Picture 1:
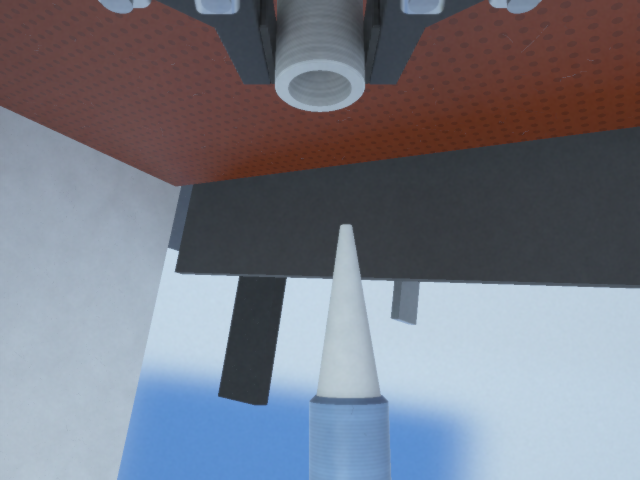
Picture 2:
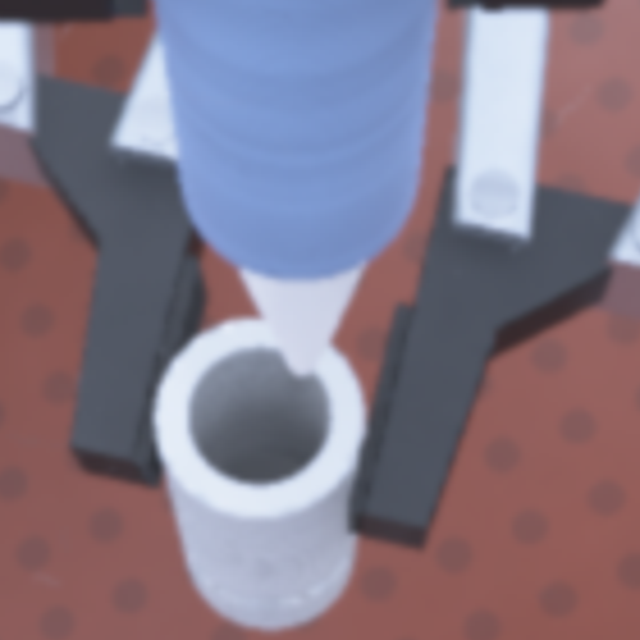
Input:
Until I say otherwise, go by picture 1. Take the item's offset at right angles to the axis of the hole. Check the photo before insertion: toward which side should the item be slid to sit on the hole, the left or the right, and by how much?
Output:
The left, 5 mm
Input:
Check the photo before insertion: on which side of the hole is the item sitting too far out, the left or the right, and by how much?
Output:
The right, 5 mm
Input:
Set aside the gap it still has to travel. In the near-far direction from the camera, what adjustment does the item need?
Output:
Move it nearer the camera.
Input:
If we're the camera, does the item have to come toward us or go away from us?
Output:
toward us
